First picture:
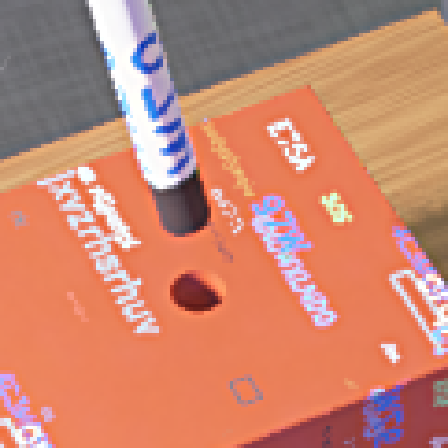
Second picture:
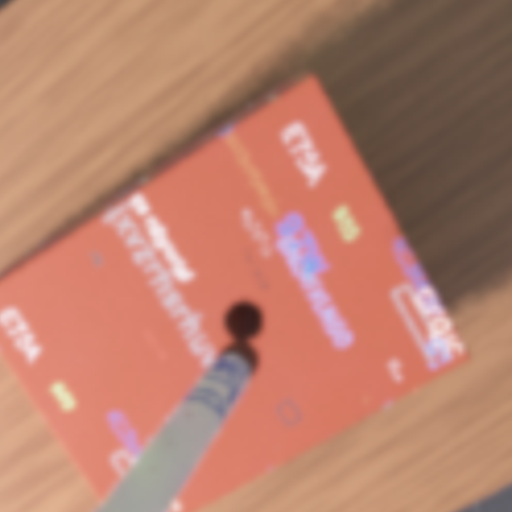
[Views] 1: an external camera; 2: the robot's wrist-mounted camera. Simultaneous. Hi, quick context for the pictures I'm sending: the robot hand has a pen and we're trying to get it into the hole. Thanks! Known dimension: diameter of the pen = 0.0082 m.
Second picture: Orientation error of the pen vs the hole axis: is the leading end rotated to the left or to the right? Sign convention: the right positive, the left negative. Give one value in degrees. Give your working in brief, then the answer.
Leading end at (240, 358)
50 mm back along its center line: (184, 437)
If it were straight, that would be at (238, 437)
The difference has a component of 53.7 px to the left
At about 6.33 px/mm, that's 53.7 / 6.33 = 8.5 mm
Its back end leans asin(8.5 / 50) = 10° that way, so its leading end points to the right
So: 10
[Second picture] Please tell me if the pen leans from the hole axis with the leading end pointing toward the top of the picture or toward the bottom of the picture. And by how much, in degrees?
1° up
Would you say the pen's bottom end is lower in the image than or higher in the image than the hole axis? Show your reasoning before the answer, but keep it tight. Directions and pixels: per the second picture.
Leading end at (240, 358), hole at (243, 321)
Gap along the axis ≈ 19.7 mm
Pushed straight in, it lands at (241, 335)
Its miss has a component of 14.8 px toward the bottom of the picture
Scale that way ≈ 4.69 px/mm
Offset = 14.8 / 4.69 = 3.2 mm
So: Lower
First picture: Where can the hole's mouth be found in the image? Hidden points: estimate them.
(198, 291)
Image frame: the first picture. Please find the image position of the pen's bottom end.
(187, 221)
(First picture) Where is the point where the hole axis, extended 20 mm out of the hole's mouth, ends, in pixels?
(193, 205)
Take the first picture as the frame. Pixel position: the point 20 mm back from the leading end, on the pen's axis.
(159, 132)
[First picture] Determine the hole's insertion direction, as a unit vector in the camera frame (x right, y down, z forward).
[-0.01, 0.71, 0.70]
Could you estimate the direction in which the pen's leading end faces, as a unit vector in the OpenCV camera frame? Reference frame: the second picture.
[0.27, -0.38, 0.88]
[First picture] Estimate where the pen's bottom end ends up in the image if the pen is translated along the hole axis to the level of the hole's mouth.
(192, 305)
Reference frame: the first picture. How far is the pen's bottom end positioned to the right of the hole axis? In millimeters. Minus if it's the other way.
-1.1
